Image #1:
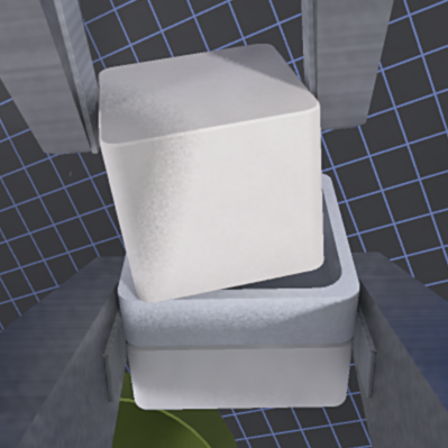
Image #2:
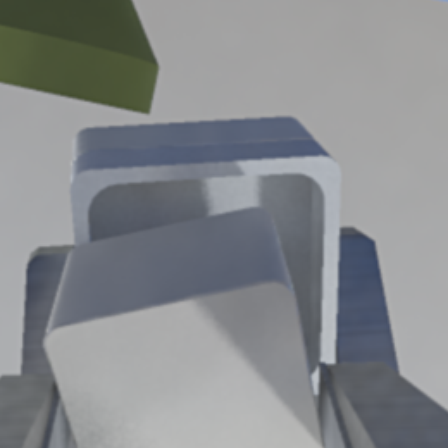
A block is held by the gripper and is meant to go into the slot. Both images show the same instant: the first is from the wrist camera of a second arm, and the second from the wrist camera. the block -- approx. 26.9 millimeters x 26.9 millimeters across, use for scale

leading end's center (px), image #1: (218, 233)
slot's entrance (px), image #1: (237, 227)
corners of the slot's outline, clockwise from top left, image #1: (153, 180), (320, 178), (346, 287), (131, 291)
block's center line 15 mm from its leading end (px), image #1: (206, 148)
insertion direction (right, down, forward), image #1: [0.01, 0.84, 0.54]
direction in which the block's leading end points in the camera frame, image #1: [0.10, 0.83, 0.54]
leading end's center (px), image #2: (188, 318)
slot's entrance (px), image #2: (209, 289)
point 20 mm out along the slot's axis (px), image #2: (230, 358)
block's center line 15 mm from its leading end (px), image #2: (190, 372)
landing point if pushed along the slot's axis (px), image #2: (187, 314)
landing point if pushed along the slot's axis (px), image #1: (218, 240)
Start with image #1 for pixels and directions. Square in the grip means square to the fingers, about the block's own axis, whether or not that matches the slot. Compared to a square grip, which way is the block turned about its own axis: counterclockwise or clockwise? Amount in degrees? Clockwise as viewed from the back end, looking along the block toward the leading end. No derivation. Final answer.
counterclockwise, 11°
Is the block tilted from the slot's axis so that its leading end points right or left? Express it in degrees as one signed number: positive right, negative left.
+5
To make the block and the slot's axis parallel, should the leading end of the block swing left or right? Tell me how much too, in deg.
left, 5°
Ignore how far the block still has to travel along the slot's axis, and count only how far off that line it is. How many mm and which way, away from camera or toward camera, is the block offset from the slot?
3 mm toward the camera.
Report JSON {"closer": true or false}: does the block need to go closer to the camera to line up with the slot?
{"closer": false}
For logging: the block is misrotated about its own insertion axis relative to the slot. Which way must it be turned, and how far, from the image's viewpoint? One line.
clockwise 11 degrees
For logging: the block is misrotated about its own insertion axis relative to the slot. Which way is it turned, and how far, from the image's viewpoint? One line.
counterclockwise 11 degrees
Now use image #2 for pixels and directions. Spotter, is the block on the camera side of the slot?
No
